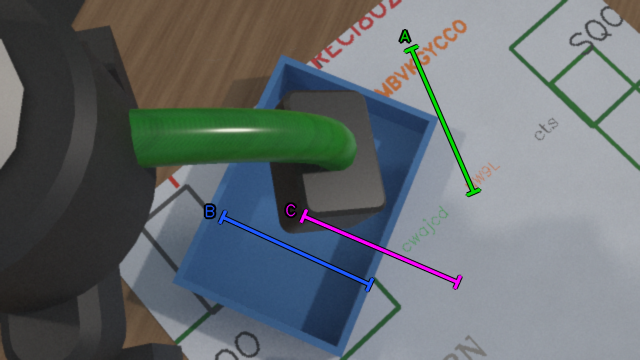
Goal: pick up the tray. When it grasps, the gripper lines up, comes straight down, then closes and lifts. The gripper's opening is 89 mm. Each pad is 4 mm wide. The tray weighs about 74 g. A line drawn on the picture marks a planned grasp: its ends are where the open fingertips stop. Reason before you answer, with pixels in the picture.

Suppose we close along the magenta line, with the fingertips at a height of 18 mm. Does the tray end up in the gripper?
Open fingertips: [303, 216] and [457, 282]
Way in: clear.
The fingers overlap it by 9 mm from their tips.
Width at the pads: 3 mm
Once gripped, the pads press on it head-on.
Weight: about 74 g
Center of mass: [310, 204], 47 mm horizontally from the middle of where it's gripped
The pads can hold that.
Answer: Yes
